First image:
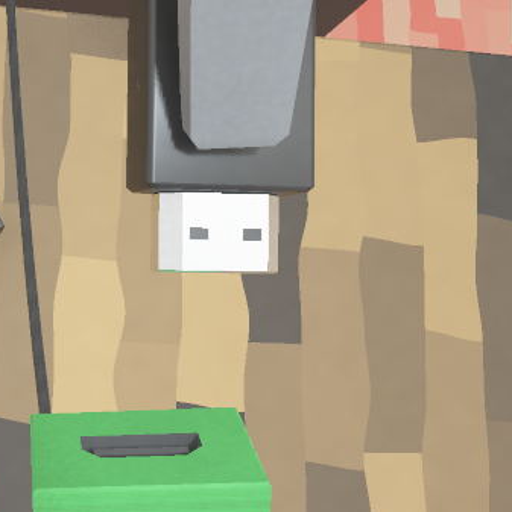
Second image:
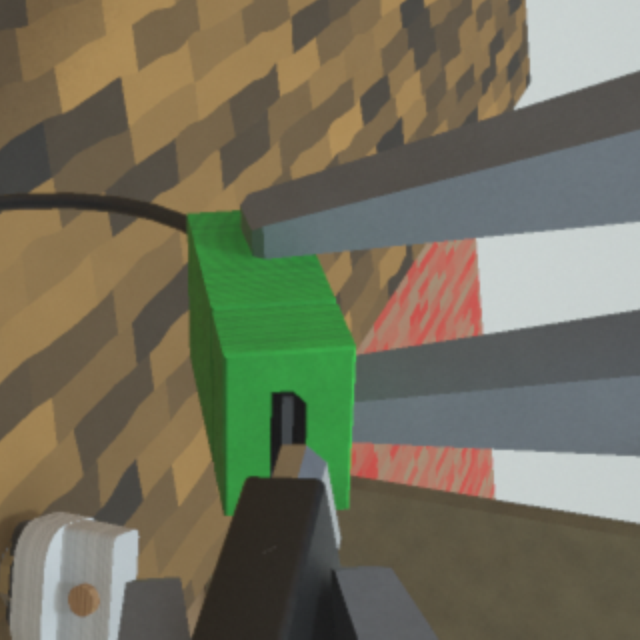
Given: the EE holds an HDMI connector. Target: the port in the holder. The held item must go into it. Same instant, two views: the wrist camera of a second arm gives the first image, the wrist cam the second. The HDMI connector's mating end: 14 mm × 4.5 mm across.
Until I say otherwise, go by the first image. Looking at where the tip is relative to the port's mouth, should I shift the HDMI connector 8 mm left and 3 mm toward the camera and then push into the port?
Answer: Not yet. Swing the HDMI connector's back end 22 deg toward the camera, pivoting on its tip. Roll it 11 deg clockwise, as seen from its back end. Then make that move, and guide it straight in.

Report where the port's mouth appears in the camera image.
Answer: [141, 445]

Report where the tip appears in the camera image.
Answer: [217, 272]

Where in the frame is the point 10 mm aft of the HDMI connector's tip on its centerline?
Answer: [218, 183]

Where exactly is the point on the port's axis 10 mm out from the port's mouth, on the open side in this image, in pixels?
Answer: [141, 370]

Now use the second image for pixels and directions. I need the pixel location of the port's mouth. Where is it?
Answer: [288, 435]

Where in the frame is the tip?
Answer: [313, 498]

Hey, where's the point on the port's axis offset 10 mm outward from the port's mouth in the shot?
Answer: [304, 489]

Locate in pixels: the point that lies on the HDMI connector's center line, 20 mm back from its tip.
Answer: [280, 629]

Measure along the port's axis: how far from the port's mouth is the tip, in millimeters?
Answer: 21 mm

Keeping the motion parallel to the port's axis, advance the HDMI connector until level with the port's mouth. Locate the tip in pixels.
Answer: [276, 381]

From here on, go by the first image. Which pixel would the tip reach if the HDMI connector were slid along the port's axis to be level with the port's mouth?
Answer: [212, 435]
